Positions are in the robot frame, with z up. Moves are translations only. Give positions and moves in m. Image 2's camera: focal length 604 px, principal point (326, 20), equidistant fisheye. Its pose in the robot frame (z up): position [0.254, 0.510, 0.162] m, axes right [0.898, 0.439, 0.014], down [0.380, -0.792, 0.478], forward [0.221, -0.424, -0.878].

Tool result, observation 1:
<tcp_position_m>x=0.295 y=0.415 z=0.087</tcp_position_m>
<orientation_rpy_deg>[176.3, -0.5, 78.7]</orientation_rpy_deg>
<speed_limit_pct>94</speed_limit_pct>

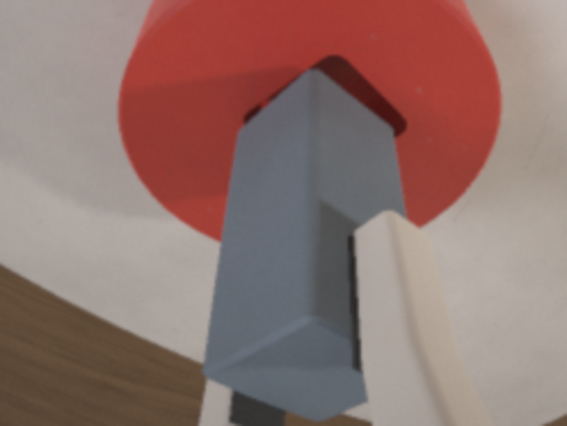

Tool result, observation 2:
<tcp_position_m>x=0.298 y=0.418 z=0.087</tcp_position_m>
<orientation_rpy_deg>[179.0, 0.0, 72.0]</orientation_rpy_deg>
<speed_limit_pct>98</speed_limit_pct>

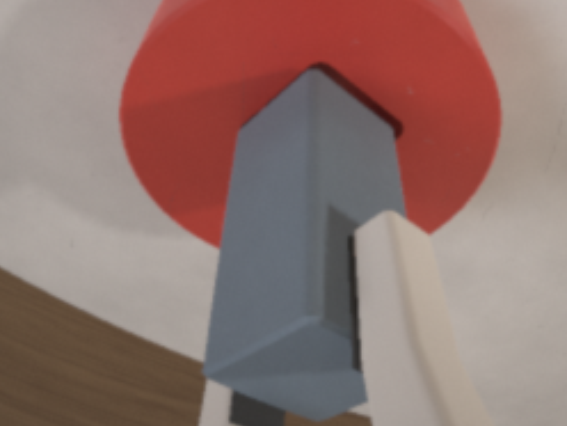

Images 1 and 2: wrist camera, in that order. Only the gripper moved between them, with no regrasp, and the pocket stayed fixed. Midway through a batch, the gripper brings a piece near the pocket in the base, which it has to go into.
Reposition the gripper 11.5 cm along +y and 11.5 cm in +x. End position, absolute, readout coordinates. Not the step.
x=0.413 y=0.533 z=0.087

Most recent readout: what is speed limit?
98%

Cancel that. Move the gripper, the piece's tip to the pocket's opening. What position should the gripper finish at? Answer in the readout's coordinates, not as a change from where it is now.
x=0.300 y=0.417 z=0.085

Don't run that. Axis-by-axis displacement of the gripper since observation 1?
x=0.003 y=0.003 z=0.000
